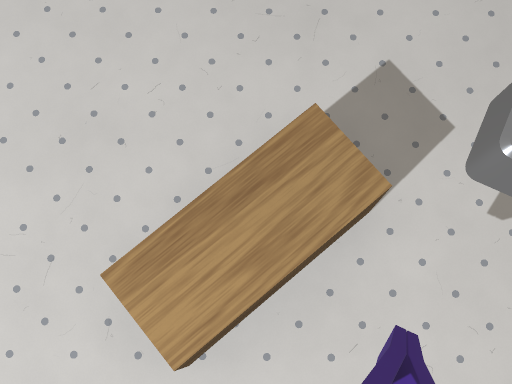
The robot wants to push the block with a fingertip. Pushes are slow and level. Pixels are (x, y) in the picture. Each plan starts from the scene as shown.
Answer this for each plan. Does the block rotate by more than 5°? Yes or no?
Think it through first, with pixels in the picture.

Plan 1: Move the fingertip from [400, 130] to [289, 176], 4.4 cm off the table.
Center of mass: [249, 240]
Looking along the push, its line passes 2.3 cm right of the center of mass.
Pushing on the right turns it counterclockwise.
Answer: Yes

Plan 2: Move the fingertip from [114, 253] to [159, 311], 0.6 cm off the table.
Center of mass: [249, 240]
Looking along the push, its line passes 6.7 cm right of the center of mass.
Pushing on the right turns it counterclockwise.
Answer: Yes
